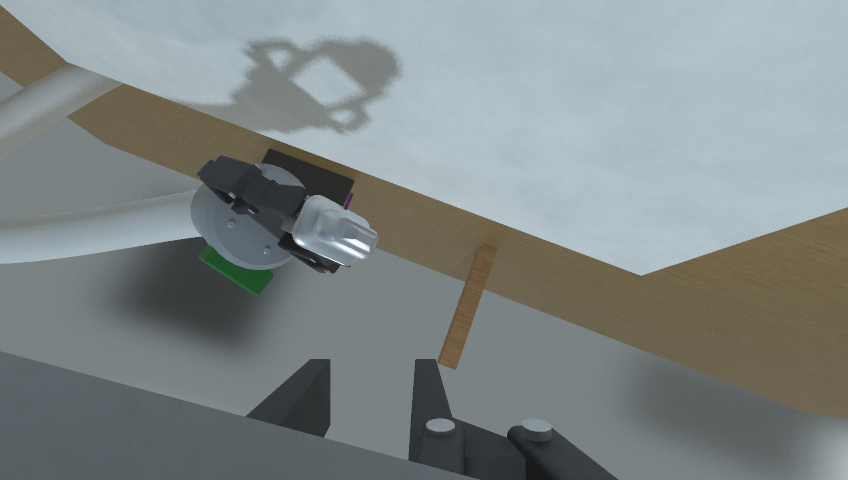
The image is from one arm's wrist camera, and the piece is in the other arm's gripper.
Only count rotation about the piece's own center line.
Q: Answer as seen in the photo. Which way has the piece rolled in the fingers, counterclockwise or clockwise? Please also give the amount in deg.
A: Counterclockwise, 14.5°
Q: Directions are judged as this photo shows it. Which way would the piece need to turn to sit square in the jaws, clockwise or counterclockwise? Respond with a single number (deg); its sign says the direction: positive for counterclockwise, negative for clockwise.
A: -14.5
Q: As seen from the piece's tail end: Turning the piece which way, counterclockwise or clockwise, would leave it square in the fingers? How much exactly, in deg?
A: Counterclockwise, 14.5°
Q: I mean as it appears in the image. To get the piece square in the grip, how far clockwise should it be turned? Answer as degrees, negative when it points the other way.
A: +14.5
